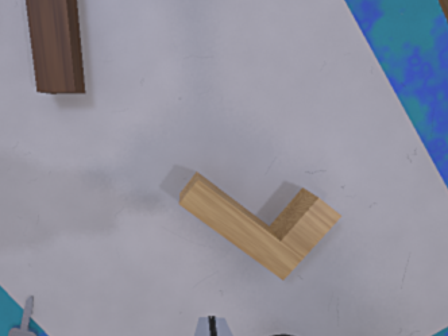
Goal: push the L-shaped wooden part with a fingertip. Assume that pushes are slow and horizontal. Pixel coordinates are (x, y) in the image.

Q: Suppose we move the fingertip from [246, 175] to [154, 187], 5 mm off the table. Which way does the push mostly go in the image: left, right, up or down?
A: left

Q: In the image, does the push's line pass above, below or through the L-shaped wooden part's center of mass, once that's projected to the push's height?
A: Above it

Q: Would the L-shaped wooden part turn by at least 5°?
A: Yes
